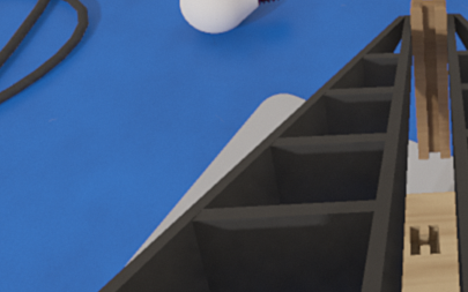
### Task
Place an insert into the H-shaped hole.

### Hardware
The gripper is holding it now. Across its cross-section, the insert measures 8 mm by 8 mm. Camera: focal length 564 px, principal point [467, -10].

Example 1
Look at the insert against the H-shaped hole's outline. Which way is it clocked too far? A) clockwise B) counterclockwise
A
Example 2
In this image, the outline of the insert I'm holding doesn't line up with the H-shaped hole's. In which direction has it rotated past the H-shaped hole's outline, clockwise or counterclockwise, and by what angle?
Clockwise, 4°.
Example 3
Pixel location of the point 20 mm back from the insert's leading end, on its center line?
[431, 83]
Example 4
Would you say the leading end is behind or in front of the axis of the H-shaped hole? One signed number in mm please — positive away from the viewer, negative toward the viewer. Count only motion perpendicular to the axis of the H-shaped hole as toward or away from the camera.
8.5
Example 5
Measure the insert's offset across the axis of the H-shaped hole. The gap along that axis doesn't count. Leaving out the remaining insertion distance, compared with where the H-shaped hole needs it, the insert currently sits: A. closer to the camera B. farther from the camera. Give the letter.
B
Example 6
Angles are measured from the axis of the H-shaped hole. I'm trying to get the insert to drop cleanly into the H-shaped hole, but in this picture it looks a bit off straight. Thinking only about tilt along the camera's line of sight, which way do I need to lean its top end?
Toward the camera
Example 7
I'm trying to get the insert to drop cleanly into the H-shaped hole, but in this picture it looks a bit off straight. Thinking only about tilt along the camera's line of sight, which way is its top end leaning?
Away from the camera
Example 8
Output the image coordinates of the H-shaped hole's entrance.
[424, 239]
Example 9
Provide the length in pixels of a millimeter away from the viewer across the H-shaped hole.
3.5
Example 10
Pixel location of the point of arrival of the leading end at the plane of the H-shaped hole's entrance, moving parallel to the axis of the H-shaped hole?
[428, 211]
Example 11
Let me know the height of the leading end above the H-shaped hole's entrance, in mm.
31.5
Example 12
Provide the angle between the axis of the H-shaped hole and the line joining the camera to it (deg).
25
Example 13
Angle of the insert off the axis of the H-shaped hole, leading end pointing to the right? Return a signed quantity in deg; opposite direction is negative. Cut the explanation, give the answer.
7
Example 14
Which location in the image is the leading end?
[434, 150]
